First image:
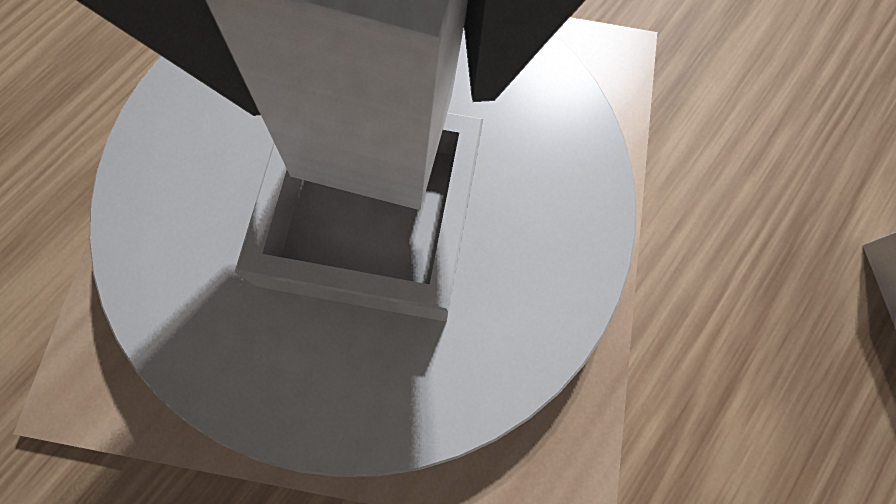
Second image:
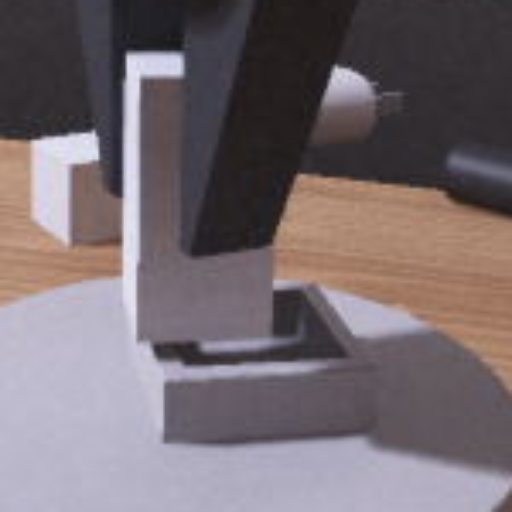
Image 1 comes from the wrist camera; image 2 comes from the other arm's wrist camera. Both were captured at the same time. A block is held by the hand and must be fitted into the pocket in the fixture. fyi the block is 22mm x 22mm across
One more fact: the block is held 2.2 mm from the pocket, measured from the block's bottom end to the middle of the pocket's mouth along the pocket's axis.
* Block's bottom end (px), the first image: (374, 135)
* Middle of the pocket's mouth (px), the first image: (364, 190)
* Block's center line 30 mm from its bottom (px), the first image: (362, 14)
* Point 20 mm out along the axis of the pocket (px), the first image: (345, 133)
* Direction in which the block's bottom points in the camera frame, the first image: [-0.09, 0.27, 0.96]
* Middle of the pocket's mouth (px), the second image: (246, 325)
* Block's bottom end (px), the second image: (194, 317)
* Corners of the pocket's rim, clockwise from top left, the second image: (152, 296), (301, 288), (349, 357), (183, 367)
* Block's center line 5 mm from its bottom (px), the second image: (194, 289)
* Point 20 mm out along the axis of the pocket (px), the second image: (252, 216)
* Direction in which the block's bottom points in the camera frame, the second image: [-0.01, 0.96, 0.26]
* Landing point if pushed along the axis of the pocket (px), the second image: (193, 328)
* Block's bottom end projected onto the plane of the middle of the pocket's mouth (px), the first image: (375, 141)
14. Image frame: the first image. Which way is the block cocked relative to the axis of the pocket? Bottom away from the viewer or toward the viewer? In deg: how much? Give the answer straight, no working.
Away, 2°
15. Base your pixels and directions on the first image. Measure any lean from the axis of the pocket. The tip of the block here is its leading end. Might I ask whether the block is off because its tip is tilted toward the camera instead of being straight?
No
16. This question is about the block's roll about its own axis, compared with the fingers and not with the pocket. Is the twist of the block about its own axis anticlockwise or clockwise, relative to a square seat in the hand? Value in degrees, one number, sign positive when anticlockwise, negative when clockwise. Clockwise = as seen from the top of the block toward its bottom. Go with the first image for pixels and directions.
-18
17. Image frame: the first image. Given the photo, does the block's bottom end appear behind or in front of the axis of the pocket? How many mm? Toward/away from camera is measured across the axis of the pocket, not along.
Behind, 8.4 mm
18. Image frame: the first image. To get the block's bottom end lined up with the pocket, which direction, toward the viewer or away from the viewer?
Toward
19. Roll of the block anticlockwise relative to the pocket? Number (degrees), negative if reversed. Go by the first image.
-3
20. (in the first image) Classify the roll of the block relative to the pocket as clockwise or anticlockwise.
Clockwise
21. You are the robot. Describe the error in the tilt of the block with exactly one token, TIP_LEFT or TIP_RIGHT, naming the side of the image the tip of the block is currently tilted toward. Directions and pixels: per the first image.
TIP_LEFT
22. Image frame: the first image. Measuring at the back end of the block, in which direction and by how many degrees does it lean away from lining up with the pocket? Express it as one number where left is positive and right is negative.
-4°
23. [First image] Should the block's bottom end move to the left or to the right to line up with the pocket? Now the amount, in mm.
Left, 4.0 mm
